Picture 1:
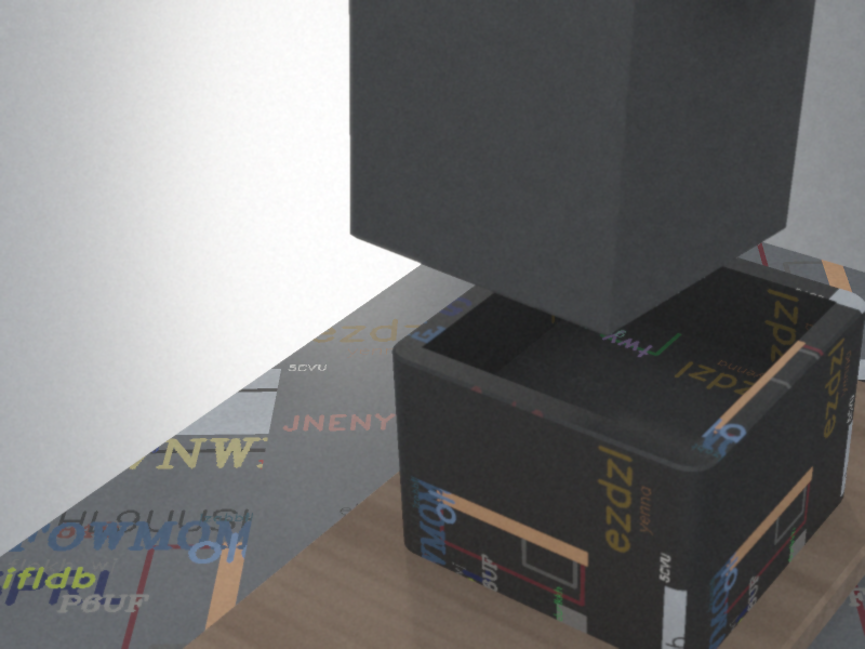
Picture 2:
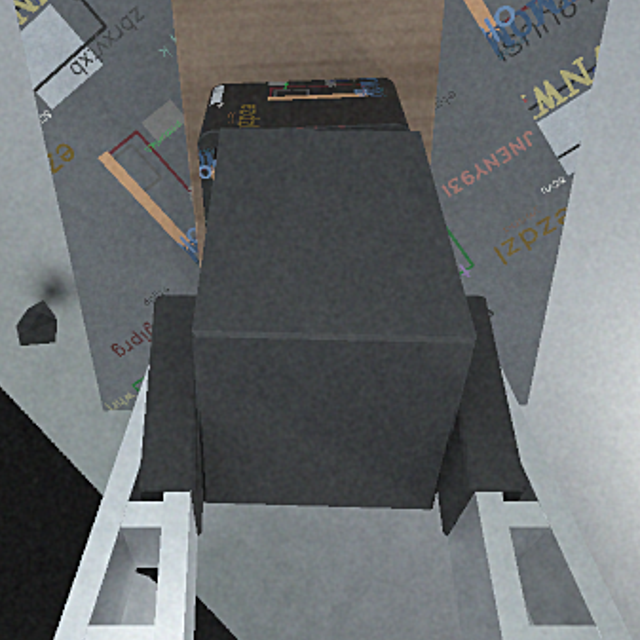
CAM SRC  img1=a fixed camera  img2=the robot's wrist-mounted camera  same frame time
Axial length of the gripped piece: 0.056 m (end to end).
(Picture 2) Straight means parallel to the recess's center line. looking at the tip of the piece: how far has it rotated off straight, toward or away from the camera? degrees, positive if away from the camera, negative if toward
-6°
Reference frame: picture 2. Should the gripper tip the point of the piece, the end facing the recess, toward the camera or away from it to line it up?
Away from it
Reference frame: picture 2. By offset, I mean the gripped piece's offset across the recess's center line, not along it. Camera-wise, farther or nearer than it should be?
Nearer
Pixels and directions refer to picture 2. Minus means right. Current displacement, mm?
-2 mm
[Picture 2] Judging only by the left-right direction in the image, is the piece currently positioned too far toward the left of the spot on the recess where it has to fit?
No
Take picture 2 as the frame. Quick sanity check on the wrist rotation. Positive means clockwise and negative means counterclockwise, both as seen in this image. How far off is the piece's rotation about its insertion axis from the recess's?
3°
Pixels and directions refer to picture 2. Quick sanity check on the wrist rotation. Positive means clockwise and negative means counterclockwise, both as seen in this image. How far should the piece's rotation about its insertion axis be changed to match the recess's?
-3°
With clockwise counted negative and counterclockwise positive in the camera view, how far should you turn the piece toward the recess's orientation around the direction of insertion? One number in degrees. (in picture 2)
+3°
